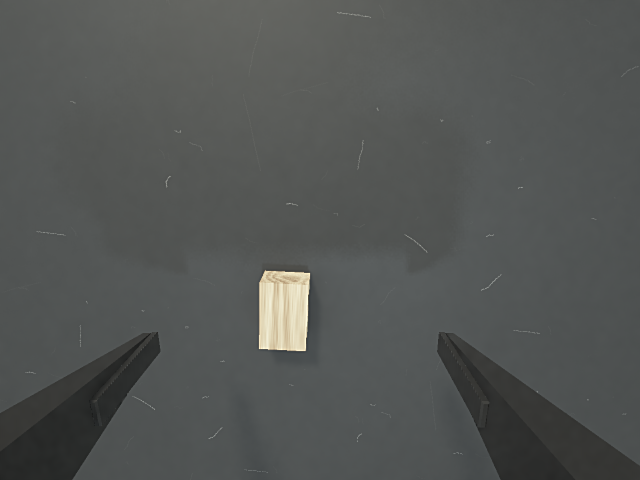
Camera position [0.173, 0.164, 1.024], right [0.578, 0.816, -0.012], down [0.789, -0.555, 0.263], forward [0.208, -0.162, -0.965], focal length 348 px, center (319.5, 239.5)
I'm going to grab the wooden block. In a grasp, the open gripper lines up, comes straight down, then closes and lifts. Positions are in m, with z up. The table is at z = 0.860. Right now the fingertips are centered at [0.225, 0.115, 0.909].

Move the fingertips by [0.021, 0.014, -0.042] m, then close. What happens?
It's held firmly, and lifts cleanly.

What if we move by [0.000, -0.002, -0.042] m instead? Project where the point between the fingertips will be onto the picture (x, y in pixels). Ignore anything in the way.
[300, 296]

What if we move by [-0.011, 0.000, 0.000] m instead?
[279, 318]

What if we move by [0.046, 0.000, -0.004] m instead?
[365, 418]
